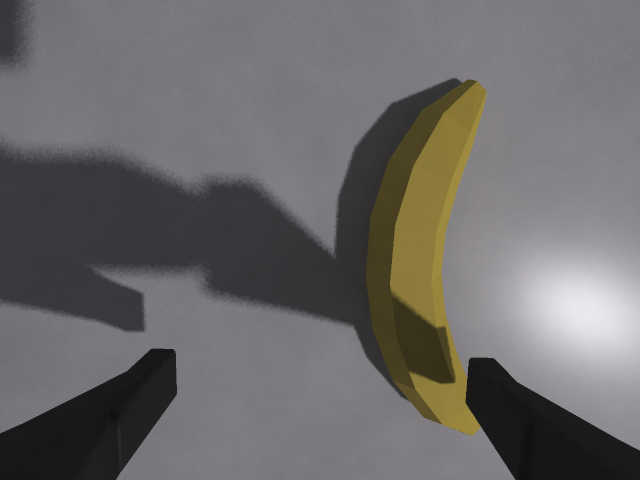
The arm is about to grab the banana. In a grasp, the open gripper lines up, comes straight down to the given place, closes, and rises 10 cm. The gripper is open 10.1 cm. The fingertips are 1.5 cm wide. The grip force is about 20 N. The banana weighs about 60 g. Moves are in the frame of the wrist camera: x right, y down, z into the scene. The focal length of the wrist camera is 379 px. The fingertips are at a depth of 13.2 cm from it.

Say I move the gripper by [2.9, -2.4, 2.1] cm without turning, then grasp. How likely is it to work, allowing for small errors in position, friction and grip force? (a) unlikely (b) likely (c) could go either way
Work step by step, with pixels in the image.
Open fingertips: [266, 296] and [517, 302]
Their height above the table: 0.8 cm
Way in: clear.
The fingers overlap it by 1.7 cm from their tips.
Width at the pads: 3.0 cm
Once gripped, the pads press on it head-on.
Weight: about 60 g
Center of mass: [421, 273], 1.4 cm horizontally from the middle of where it's gripped
The pads can hold that.
Answer: b
